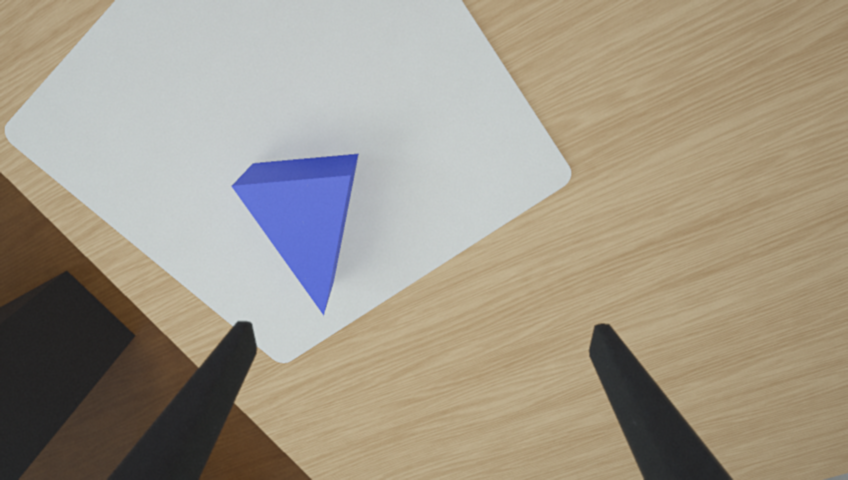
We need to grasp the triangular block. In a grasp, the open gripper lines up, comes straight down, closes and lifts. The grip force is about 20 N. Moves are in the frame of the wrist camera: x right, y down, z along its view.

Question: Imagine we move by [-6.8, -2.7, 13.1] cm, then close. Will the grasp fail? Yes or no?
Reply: No

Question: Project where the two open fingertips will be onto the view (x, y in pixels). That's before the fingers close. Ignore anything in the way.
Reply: [219, 244] and [398, 246]

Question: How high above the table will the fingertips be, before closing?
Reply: 2.5 cm
